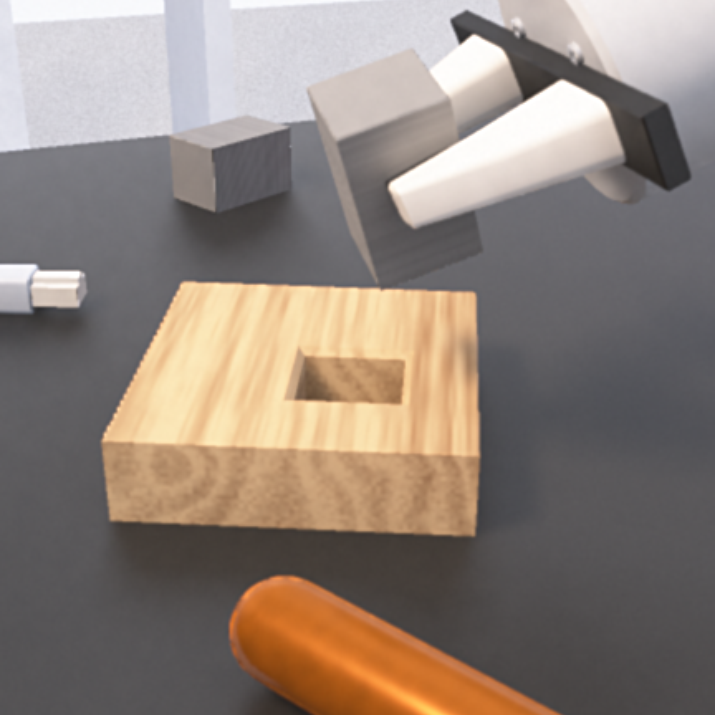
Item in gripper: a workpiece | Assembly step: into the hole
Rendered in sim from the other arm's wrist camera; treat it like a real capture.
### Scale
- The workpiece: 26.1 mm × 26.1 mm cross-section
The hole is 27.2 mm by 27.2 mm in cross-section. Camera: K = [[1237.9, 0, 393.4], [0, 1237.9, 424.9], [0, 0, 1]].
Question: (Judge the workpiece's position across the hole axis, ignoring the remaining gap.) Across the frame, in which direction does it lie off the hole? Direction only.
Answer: right
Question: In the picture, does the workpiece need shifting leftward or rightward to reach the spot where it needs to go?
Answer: It needs shifting leftward.
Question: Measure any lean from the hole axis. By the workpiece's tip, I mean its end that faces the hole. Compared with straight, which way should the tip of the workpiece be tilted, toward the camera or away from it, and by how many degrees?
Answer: Toward the camera, 16°
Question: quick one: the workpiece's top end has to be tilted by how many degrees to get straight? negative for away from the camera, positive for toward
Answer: -16°
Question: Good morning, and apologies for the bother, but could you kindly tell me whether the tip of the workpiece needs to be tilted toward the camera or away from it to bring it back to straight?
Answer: Toward
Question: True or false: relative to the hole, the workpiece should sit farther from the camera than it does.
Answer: True
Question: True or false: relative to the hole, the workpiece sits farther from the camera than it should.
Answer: False
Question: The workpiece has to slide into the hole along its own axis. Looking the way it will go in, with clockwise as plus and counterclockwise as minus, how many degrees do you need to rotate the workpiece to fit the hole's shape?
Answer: +19°
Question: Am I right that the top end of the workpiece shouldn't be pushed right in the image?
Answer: No
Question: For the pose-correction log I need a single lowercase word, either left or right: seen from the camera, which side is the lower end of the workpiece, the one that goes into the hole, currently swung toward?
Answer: right
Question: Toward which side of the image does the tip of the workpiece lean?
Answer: Right
